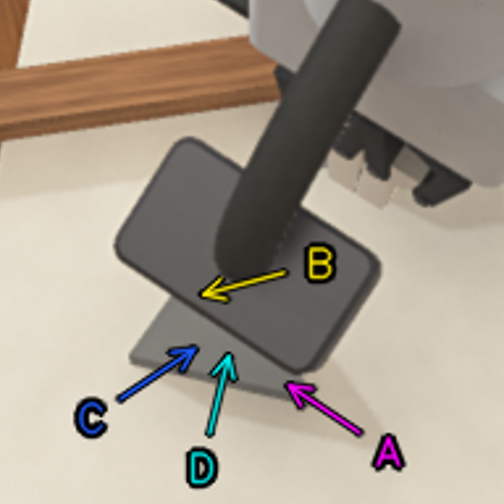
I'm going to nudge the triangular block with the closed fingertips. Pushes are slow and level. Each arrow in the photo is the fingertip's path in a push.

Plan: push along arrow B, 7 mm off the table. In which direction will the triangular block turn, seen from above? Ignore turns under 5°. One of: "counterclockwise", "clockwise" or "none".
counterclockwise
